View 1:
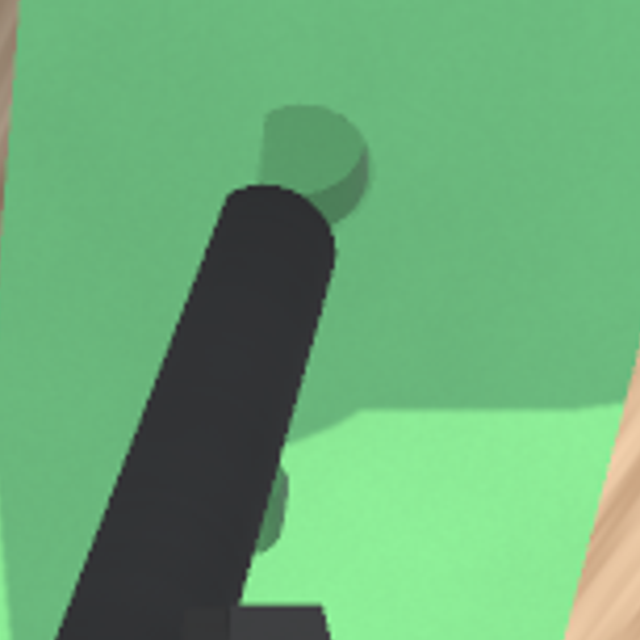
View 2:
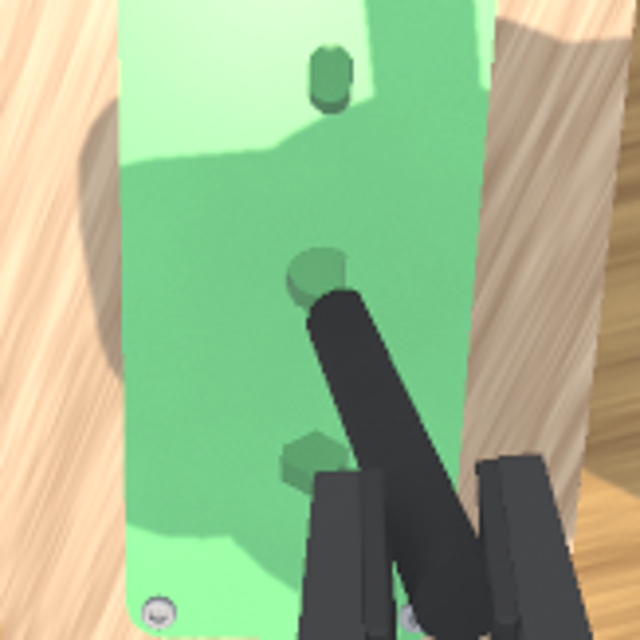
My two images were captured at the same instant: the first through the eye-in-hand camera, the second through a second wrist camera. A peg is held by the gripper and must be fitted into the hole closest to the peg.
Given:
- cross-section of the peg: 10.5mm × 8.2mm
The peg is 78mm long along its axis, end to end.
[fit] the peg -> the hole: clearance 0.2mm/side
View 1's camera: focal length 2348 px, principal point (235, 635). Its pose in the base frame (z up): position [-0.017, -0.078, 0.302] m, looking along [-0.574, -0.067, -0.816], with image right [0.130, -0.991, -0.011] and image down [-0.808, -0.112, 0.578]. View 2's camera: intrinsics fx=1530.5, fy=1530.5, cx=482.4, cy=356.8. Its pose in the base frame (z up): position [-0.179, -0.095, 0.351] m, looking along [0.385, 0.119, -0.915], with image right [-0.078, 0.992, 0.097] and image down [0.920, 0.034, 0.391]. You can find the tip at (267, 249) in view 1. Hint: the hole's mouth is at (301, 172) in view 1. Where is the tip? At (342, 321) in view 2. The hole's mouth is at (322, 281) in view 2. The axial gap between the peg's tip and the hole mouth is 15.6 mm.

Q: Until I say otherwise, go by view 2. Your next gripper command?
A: Tilt the peg's tail end 8° left, pivoting on its tip. Roll it 8° clockwise, as seen from its tail end. Move the peg 3 mm left and 1 mm toward the camera. Then slide it straight in.
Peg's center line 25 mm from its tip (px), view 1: (212, 410)
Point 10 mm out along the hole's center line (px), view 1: (303, 227)
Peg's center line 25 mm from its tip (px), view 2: (372, 390)
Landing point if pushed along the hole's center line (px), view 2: (340, 284)
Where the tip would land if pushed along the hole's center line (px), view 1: (267, 163)
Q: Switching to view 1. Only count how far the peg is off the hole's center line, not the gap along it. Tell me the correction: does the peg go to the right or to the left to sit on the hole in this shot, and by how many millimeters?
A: To the right, 3 millimeters
